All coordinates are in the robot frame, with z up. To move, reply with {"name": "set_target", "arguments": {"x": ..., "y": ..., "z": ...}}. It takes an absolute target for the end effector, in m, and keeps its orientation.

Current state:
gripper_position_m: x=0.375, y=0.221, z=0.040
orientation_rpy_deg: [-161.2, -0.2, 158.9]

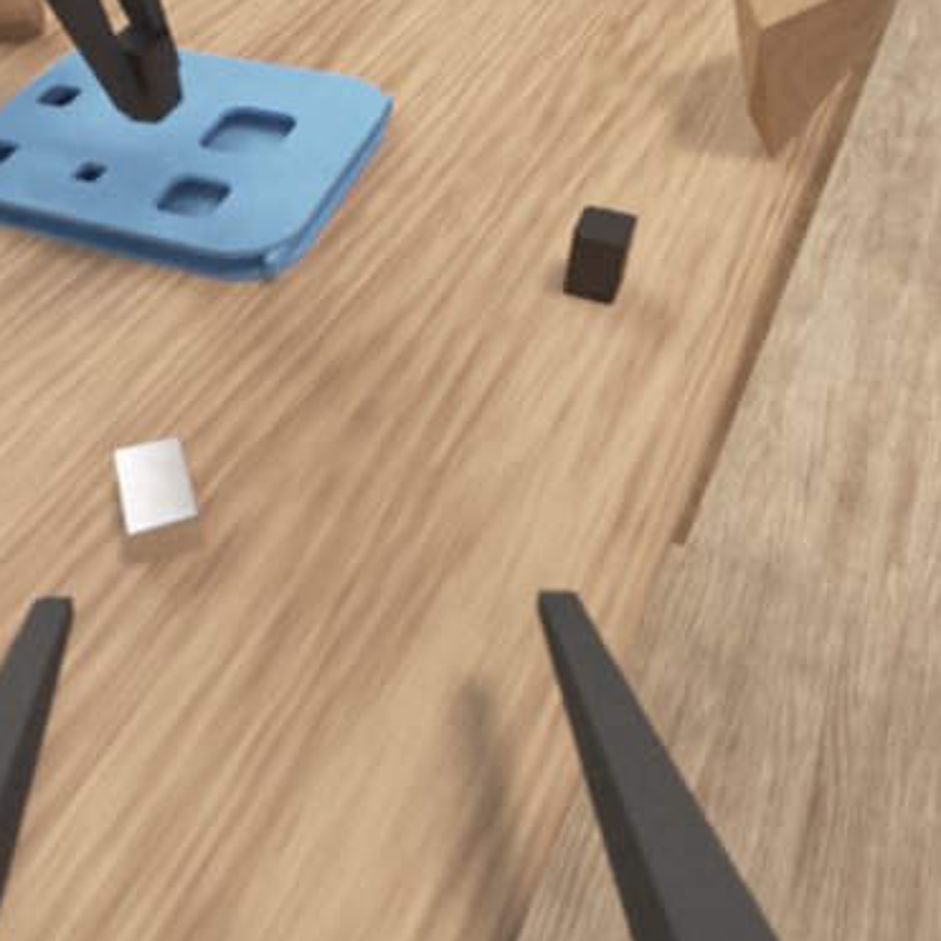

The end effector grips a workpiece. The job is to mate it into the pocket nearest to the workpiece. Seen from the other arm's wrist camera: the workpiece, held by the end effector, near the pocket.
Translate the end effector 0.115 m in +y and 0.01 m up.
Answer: {"name": "set_target", "arguments": {"x": 0.375, "y": 0.336, "z": 0.050}}
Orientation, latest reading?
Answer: [-161.2, -0.2, 158.9]
